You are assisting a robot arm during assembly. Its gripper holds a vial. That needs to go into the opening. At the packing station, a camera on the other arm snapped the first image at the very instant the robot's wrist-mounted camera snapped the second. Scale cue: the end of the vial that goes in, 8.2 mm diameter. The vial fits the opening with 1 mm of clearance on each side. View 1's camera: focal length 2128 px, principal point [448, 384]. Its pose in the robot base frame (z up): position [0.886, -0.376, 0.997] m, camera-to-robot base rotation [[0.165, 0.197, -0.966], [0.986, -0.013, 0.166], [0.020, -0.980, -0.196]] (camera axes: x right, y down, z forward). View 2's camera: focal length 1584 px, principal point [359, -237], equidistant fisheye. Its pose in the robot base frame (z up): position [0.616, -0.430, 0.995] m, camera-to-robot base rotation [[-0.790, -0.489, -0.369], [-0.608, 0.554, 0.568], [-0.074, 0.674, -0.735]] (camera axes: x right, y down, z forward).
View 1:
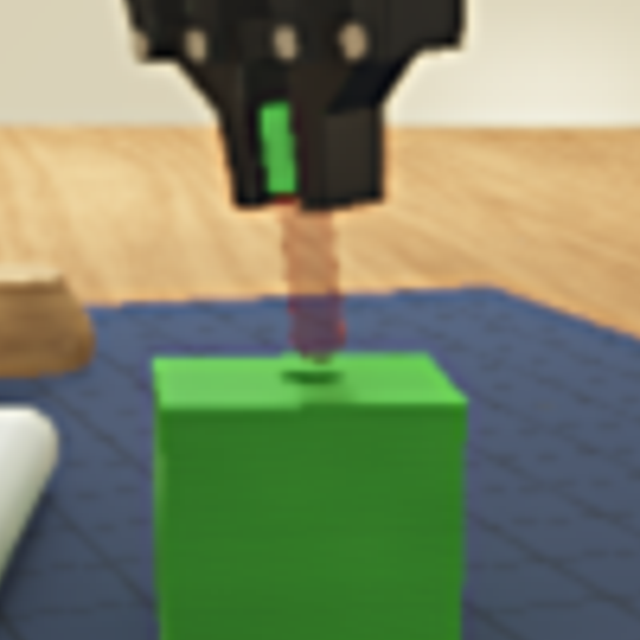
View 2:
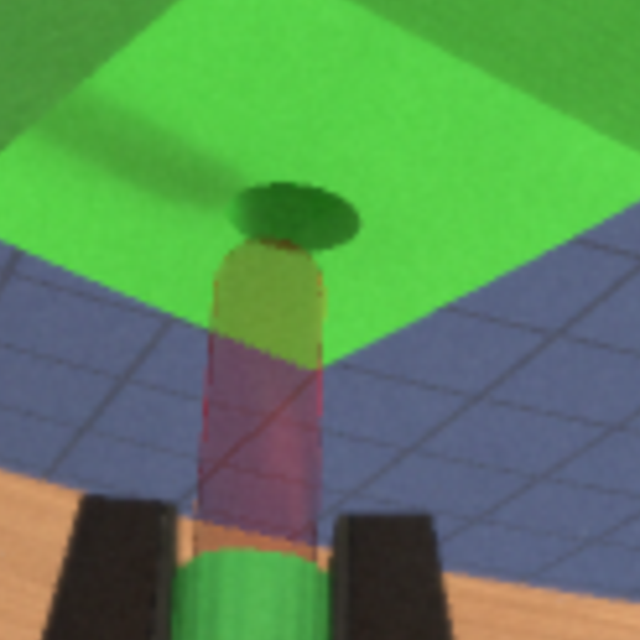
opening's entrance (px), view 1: [312, 376]
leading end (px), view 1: [321, 362]
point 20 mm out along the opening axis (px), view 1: [313, 249]
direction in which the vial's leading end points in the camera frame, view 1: [0.09, 0.97, 0.22]
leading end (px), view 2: [271, 247]
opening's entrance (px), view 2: [293, 218]
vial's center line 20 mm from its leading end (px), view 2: [258, 481]
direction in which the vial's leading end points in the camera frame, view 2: [0.01, -0.61, 0.80]
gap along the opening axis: 2.3 mm
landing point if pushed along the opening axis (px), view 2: [274, 221]
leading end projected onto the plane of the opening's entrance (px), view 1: [321, 377]

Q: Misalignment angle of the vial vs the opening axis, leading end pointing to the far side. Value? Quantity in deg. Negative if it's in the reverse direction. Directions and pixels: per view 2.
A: 6

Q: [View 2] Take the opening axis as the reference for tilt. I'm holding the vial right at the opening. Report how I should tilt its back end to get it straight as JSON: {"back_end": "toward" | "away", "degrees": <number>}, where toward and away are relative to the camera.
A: {"back_end": "away", "degrees": 6}

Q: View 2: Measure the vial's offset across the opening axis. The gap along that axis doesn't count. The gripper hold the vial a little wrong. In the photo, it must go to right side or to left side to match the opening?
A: Right side

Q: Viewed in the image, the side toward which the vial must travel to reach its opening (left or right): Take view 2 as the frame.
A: Right

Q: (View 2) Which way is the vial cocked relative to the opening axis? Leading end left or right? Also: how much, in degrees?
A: 3 degrees left

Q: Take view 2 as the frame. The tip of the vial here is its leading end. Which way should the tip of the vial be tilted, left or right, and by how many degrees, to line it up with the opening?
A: Right, 3 degrees

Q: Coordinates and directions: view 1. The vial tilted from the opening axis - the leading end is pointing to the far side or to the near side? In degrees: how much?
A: 1 degree to the far side
